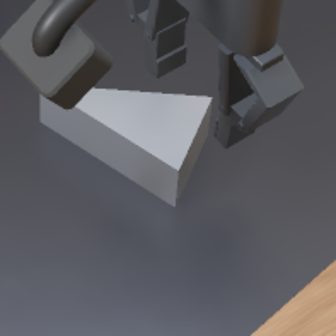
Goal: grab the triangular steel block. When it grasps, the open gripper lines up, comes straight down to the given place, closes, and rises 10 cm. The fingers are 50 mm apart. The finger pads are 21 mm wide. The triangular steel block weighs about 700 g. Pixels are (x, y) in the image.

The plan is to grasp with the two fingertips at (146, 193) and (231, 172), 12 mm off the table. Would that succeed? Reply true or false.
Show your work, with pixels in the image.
Way in: clear.
The fingers overlap it by 22 mm from their tips.
They meet a corner or a slope.
That's too steep for friction to hold.
Answer: false
